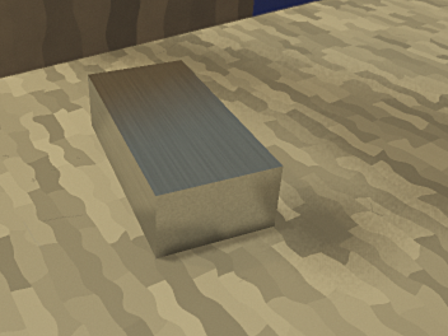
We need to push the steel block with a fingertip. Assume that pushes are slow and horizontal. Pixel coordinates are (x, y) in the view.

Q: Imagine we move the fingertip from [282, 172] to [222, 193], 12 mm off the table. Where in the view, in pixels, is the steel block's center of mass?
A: [170, 142]

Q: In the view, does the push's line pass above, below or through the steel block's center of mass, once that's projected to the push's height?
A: Below it

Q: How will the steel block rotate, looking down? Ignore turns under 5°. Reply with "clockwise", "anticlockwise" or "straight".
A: clockwise
